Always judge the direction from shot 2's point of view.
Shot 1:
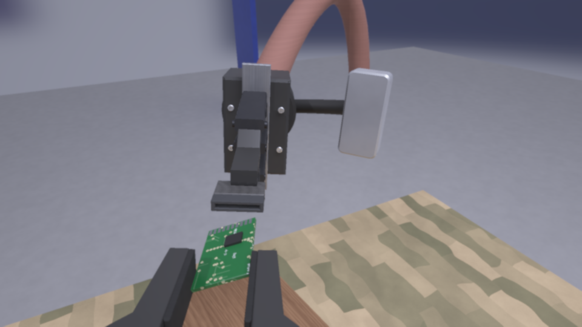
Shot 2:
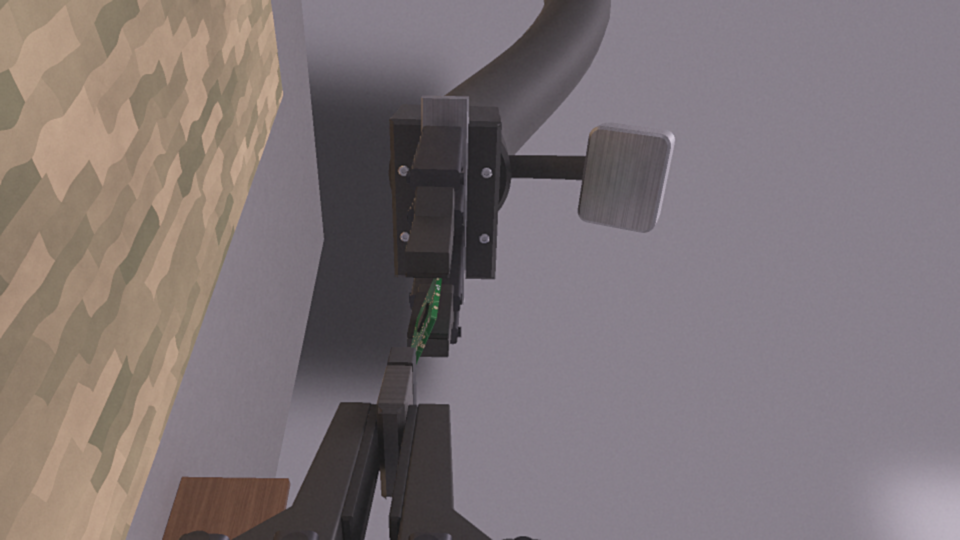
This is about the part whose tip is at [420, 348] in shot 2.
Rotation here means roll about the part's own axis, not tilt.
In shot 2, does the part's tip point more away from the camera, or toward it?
toward
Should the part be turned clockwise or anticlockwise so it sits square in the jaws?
anticlockwise
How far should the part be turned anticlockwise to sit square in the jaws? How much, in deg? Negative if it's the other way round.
21
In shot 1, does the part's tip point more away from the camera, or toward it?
away
